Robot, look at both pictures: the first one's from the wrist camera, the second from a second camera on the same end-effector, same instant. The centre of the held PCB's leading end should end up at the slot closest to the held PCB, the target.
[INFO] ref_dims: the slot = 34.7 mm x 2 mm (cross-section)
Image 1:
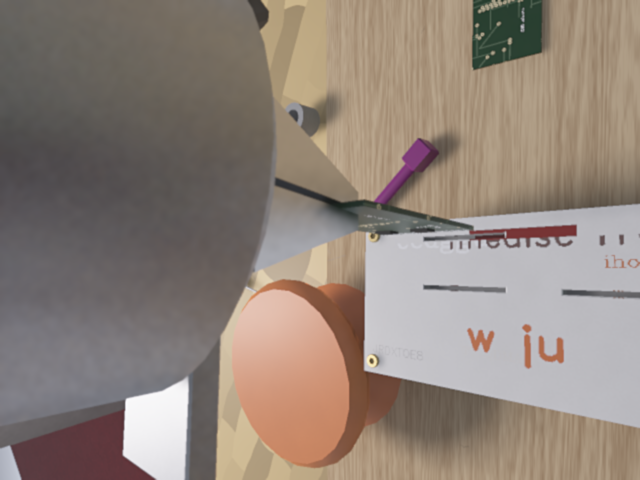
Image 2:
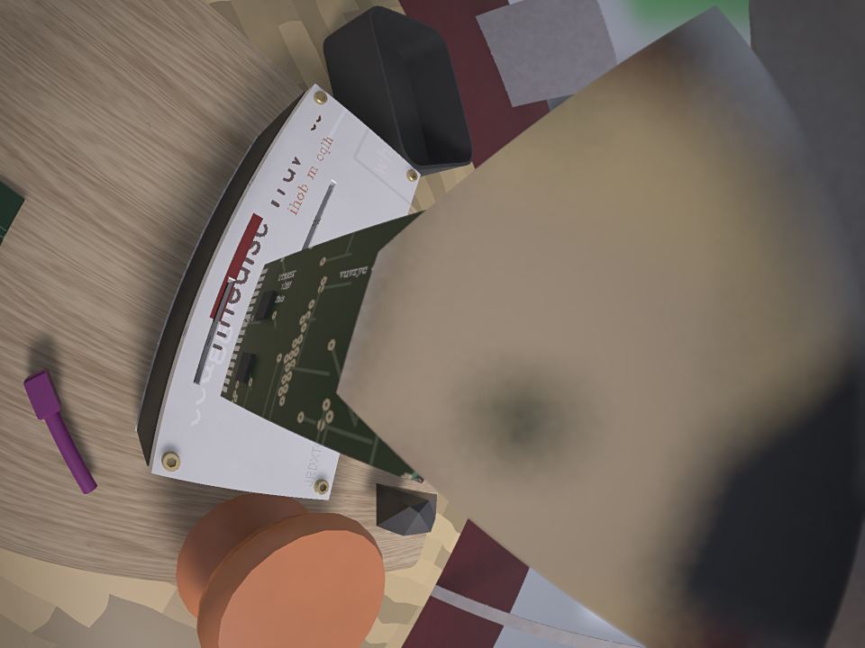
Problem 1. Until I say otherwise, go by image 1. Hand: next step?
It's lined up and straight, so guide it straight in.
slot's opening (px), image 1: (461, 237)
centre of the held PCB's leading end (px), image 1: (427, 230)
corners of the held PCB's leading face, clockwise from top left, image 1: (387, 231), (474, 225), (474, 230), (387, 235)
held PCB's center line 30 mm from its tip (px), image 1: (381, 222)
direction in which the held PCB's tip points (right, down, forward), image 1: [0.67, 0.07, 0.74]
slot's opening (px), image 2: (212, 329)
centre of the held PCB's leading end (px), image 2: (243, 329)
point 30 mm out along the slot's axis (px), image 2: (243, 328)
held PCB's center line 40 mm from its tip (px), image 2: (332, 326)
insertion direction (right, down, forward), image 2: [-0.76, 0.00, 0.65]
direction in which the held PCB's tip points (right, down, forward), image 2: [-0.76, 0.00, 0.65]
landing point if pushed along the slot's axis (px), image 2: (213, 330)
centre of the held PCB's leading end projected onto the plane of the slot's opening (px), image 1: (461, 237)
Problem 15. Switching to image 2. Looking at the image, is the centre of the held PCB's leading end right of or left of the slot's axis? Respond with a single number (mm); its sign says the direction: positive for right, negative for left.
0.1
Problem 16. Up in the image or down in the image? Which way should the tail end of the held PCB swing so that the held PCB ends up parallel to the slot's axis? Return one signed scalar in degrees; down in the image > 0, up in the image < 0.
0
